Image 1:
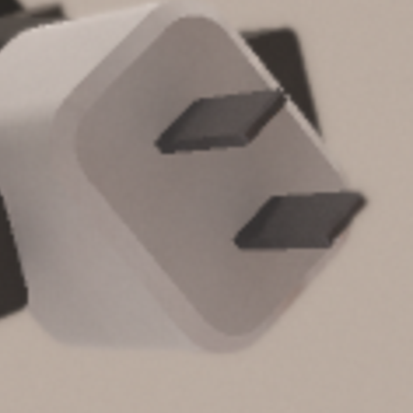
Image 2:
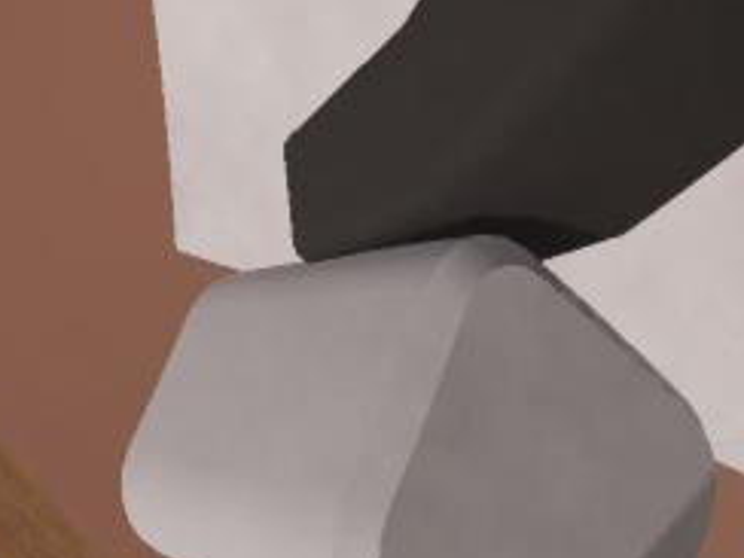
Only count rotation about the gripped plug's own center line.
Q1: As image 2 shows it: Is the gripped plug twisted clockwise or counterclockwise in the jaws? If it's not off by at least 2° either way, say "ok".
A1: Clockwise
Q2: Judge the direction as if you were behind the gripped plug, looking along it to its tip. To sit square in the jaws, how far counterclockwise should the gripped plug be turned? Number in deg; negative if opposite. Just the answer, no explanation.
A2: 25
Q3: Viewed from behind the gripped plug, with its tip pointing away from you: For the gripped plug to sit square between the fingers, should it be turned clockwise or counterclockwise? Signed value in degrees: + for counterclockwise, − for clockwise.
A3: 25
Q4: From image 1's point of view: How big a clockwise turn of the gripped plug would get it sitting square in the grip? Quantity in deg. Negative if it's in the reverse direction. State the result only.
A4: 25
